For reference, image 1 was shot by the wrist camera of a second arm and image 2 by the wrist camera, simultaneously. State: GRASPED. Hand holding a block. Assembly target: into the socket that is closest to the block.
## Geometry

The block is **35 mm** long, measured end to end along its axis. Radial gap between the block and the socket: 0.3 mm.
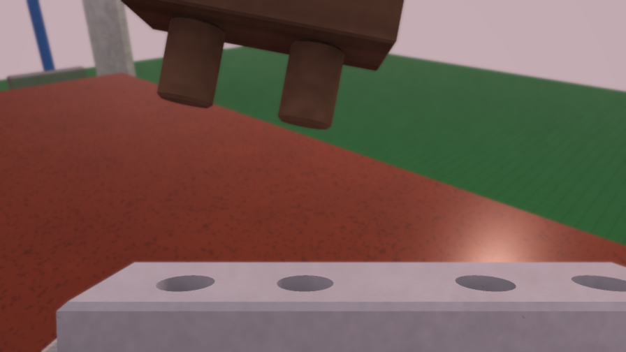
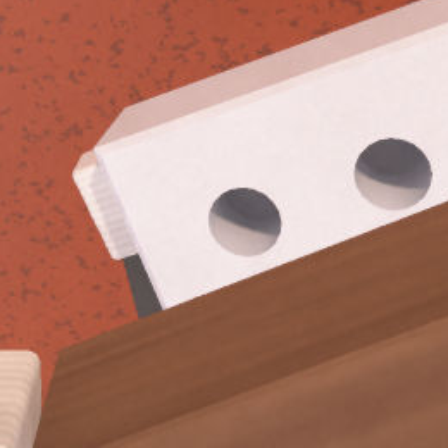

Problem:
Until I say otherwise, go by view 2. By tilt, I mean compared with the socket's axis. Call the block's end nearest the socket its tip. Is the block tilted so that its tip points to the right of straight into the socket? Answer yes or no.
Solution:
no
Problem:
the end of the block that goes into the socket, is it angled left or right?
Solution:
left
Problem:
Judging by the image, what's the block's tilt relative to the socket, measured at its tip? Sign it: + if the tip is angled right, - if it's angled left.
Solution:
-8.4°
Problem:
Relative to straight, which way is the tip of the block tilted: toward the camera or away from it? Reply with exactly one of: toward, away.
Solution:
away
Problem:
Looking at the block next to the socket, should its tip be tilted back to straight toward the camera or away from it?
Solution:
Its tip should be tilted back toward the camera.
